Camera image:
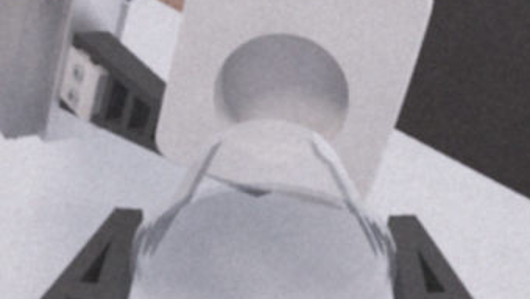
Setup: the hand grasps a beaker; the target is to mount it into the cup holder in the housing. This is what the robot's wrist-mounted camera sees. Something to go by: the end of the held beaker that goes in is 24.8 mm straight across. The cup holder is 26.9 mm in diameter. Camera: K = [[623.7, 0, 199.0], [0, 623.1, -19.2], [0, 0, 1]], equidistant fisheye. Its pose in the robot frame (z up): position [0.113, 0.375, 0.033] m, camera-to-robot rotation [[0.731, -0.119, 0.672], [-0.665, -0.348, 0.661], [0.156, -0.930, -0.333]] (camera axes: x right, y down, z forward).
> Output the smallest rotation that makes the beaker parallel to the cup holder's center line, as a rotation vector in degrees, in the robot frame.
[-8, 9, -8]

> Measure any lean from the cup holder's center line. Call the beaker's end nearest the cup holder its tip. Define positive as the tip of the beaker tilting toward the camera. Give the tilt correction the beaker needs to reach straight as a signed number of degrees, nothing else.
-12

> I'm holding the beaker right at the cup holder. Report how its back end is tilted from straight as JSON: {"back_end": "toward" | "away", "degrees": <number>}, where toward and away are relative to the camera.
{"back_end": "away", "degrees": 12}

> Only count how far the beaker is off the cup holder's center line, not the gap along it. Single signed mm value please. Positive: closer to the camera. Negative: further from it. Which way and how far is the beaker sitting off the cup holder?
-6.0

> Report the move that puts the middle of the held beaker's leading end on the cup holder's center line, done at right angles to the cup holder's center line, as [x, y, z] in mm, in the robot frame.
[0.0, 1.5, 5.9]

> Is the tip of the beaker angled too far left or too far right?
Too far left

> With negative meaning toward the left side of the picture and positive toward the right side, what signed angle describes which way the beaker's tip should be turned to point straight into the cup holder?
+8°

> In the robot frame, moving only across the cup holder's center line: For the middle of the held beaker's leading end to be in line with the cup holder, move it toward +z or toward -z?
+z

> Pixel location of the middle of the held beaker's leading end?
(266, 180)

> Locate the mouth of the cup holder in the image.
(280, 99)

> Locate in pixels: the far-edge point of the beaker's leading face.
(250, 230)

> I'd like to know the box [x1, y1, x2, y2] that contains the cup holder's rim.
[213, 33, 349, 161]

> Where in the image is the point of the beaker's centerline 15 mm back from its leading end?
(264, 245)

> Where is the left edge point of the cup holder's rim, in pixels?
(214, 82)

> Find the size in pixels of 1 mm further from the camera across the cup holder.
4.8

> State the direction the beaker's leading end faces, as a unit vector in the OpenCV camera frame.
[0.11, -0.38, 0.92]

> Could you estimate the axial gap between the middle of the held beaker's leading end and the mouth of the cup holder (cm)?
2.26

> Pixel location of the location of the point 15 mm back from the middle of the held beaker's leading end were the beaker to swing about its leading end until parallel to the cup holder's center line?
(254, 226)

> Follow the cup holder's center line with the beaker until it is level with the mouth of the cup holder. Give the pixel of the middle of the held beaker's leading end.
(279, 128)
